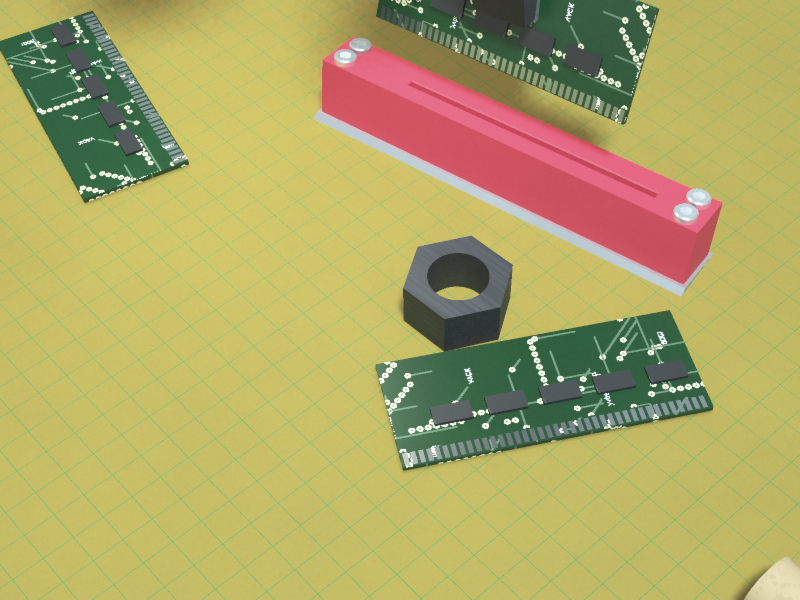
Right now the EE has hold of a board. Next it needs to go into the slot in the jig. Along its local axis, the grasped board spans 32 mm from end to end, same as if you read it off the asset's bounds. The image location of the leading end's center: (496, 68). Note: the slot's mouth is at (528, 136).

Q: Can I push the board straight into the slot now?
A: No. Swing the board's rear end 5 degrees left and 11 degrees toward the camera, pivoting on its leading end. Shift the board 11 mm right and 5 mm toward the camera. Then push it straight in.
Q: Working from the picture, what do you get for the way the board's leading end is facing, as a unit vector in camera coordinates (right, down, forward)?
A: [-0.17, 0.81, 0.56]
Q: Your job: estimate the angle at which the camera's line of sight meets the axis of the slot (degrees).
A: 52 degrees
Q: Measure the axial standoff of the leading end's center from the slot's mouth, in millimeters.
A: 17 mm
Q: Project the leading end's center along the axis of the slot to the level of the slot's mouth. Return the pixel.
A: (489, 119)
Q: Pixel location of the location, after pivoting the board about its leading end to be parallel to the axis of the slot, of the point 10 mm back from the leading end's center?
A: (499, 37)
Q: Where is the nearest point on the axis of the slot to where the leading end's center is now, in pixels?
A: (536, 85)
